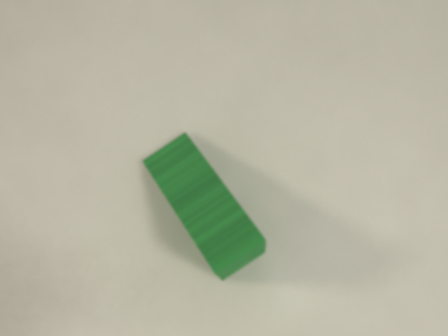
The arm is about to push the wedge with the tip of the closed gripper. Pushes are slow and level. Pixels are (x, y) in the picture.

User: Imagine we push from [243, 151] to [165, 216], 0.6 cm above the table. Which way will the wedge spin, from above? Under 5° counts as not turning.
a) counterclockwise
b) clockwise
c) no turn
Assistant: a
